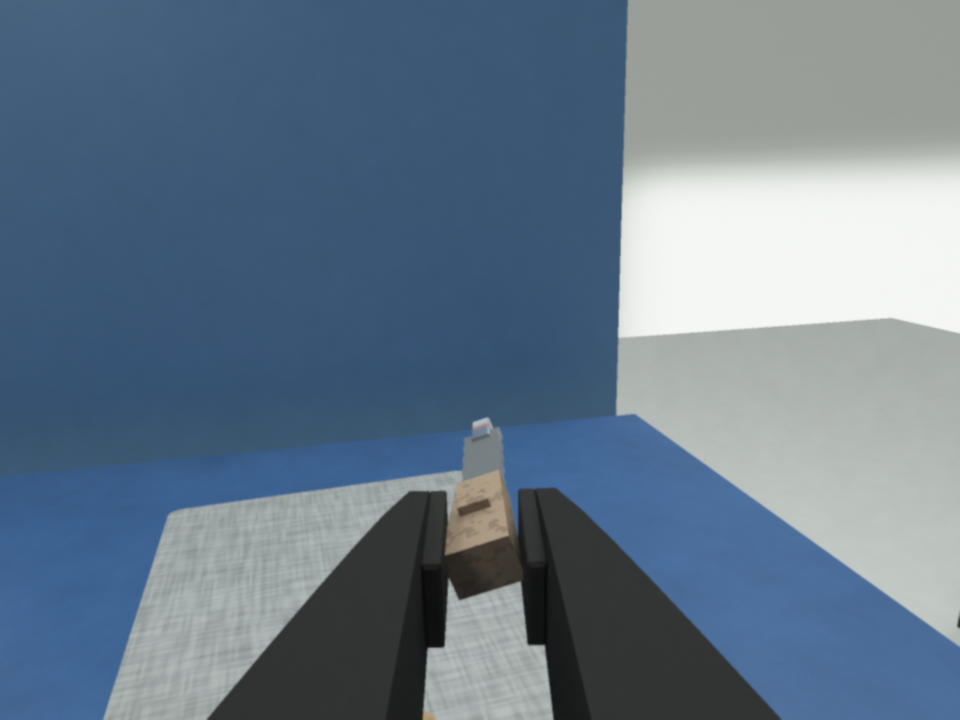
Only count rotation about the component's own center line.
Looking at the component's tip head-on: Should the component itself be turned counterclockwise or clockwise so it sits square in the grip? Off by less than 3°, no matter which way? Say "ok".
counterclockwise
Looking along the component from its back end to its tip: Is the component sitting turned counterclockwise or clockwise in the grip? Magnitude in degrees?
counterclockwise, 19°
